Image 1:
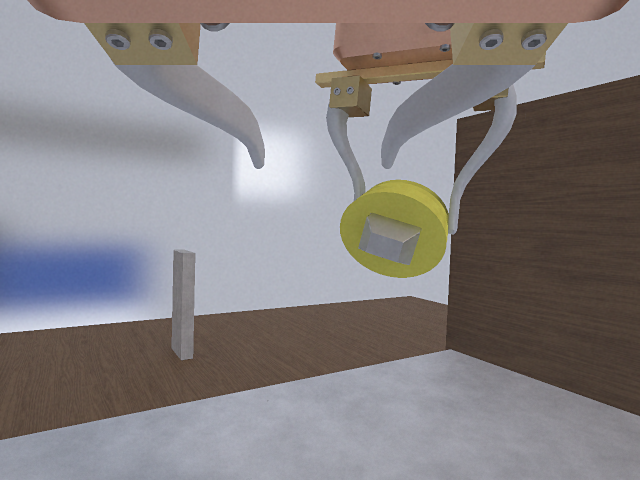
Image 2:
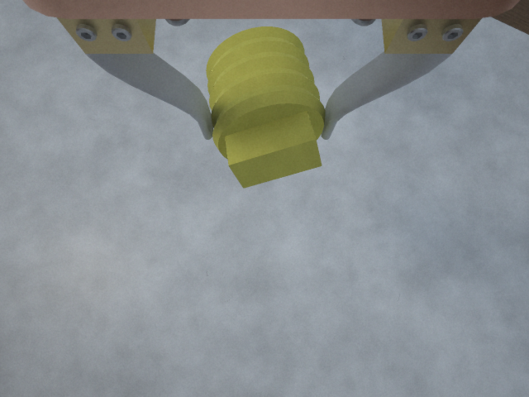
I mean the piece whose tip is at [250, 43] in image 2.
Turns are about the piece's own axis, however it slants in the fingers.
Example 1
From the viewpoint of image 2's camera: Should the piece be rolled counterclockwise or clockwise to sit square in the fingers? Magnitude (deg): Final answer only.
clockwise, 15.5°
